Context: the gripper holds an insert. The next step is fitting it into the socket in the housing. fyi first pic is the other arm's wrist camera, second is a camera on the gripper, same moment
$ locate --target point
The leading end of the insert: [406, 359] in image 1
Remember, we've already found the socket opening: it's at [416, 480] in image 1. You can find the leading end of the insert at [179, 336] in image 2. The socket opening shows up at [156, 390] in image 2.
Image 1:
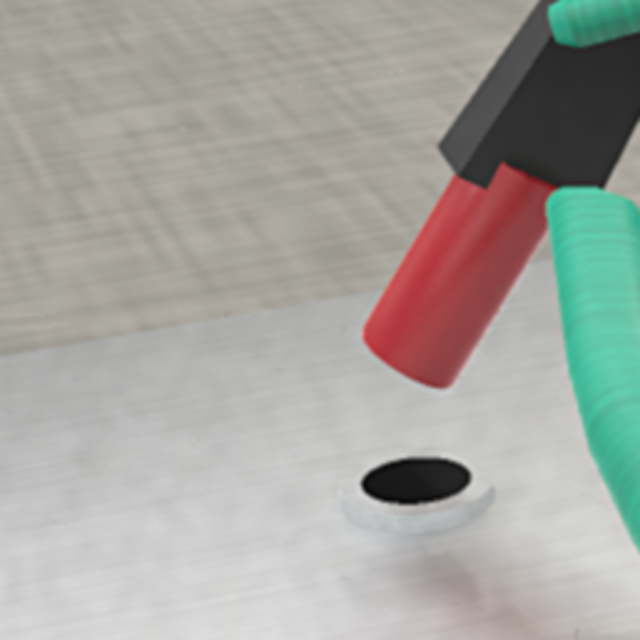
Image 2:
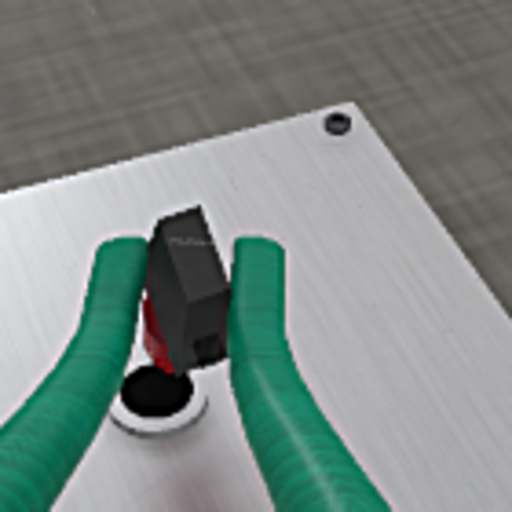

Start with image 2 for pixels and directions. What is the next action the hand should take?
Swing the insert's top 34 deg farther from the camera, pivoting on its tip. Shift the insert 3.9 mm left. Then slide it straight in.
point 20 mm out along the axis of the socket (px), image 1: [400, 287]
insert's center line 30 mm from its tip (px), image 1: [564, 97]
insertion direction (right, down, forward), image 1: [0.08, 0.95, 0.31]
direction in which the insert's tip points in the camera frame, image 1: [-0.49, 0.84, 0.24]
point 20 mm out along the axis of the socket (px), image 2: [147, 295]
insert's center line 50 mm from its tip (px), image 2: [191, 267]
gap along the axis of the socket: 11.0 mm
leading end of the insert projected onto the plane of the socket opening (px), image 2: [183, 387]
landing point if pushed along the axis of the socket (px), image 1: [415, 463]
